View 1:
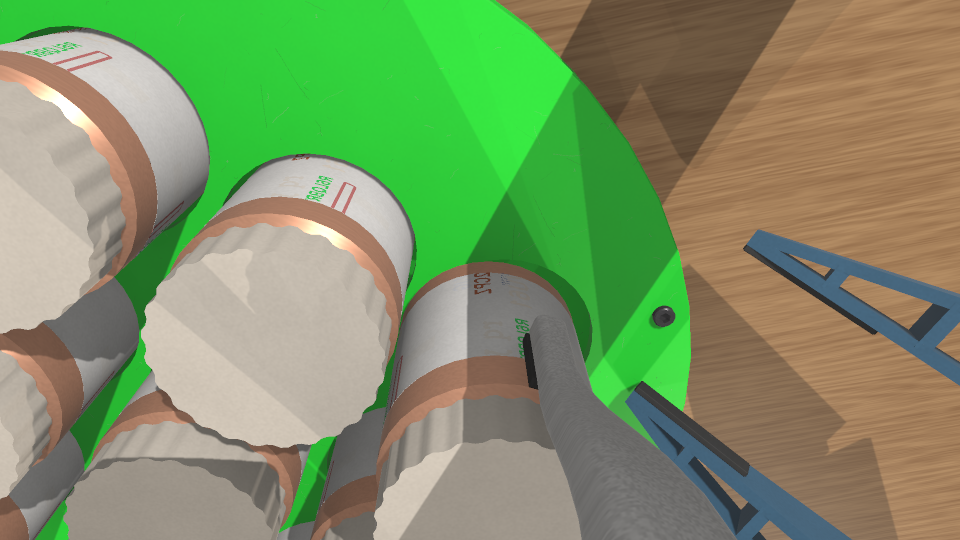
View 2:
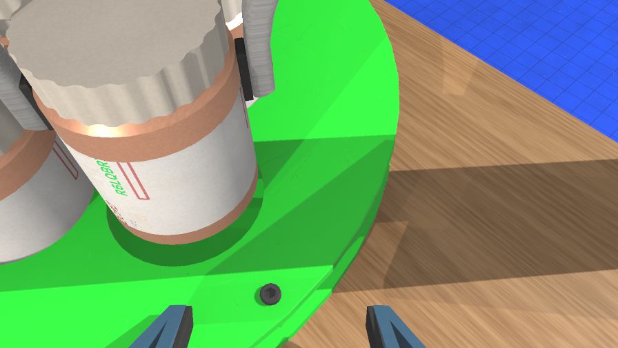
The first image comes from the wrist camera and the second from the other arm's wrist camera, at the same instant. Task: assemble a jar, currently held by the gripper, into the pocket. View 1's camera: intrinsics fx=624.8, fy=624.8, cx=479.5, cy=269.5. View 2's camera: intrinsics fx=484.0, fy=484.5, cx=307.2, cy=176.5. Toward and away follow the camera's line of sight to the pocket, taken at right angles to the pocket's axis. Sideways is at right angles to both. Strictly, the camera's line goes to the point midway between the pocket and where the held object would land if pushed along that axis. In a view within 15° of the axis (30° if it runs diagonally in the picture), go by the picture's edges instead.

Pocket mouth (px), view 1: (501, 340)
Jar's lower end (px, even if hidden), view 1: (486, 335)
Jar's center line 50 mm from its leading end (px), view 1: (493, 460)
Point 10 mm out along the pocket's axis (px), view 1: (503, 360)
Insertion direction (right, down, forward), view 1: [-0.02, -0.46, 0.89]
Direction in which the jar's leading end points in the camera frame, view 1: [-0.02, -0.46, 0.89]
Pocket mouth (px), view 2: (185, 193)
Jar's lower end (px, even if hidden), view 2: (186, 181)
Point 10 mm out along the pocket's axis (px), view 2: (178, 177)
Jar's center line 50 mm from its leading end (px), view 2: (141, 74)
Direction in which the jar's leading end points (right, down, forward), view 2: [0.02, 0.56, 0.83]
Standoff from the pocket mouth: 0.2 mm
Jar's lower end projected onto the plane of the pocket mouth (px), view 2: (186, 181)
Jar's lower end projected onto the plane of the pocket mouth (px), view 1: (486, 335)

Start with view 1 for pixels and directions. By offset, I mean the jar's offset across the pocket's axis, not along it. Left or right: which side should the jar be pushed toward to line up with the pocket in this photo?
right

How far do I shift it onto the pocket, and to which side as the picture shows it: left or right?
4.3 mm to the right

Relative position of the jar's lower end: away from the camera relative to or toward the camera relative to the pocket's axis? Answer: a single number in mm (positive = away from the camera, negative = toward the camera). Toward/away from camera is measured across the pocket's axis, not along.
-2.3

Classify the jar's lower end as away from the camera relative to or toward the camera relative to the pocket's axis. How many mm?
Toward, 2.3 mm

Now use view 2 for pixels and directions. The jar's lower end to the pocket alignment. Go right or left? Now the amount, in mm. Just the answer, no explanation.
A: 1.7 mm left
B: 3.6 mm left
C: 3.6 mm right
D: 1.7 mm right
A

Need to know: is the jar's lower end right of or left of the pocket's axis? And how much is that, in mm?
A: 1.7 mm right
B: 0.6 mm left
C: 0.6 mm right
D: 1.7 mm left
A
